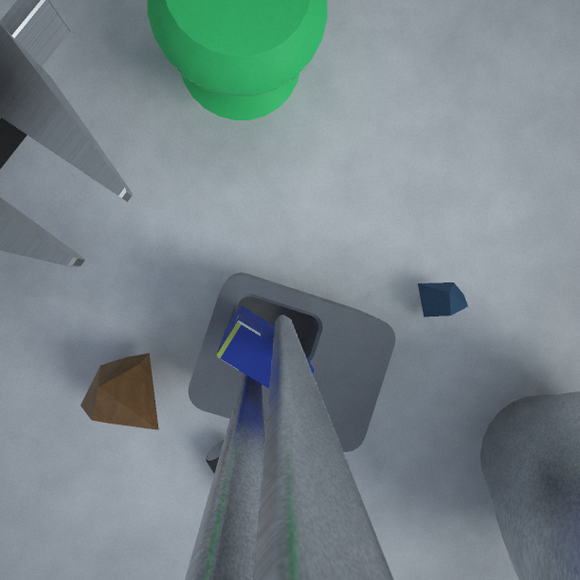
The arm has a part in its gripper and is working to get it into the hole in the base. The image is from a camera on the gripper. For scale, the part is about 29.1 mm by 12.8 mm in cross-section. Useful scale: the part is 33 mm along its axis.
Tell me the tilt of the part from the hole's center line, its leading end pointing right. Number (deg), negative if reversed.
+1
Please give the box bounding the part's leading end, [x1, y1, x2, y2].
[224, 304, 299, 367]
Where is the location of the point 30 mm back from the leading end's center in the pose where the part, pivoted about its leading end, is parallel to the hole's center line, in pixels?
(266, 358)
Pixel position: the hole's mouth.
(274, 329)
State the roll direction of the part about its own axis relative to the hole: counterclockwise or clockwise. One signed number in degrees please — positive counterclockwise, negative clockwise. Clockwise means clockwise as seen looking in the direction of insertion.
-14
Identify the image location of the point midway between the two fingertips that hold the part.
(267, 343)
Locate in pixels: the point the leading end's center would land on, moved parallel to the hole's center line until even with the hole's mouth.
(261, 333)
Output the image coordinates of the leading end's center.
(262, 336)
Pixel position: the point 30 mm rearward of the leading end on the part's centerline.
(265, 359)
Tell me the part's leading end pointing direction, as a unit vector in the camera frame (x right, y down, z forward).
[-0.04, -0.01, 1.00]
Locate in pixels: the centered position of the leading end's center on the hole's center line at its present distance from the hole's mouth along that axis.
(276, 332)
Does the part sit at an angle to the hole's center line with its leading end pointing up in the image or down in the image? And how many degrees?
0°
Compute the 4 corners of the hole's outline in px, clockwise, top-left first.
(241, 293), (322, 319), (307, 365), (226, 339)
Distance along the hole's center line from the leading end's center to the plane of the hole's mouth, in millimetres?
Can't tell exactly from nearly end-on: about 0 to 12 mm. A look from the side would settle it.
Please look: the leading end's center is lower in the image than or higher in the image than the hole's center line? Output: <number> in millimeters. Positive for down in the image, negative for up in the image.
+2
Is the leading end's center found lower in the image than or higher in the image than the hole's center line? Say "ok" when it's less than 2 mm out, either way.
ok
